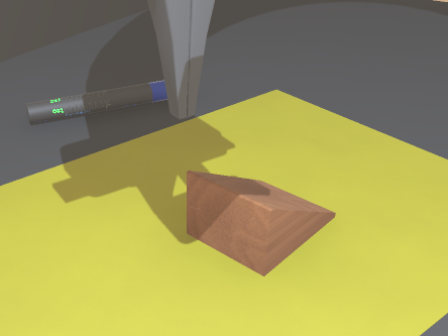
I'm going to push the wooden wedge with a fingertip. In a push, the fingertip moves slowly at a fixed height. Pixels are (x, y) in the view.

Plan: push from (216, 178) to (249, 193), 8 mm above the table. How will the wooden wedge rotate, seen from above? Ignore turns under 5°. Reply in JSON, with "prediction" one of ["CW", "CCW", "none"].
{"prediction": "CW"}
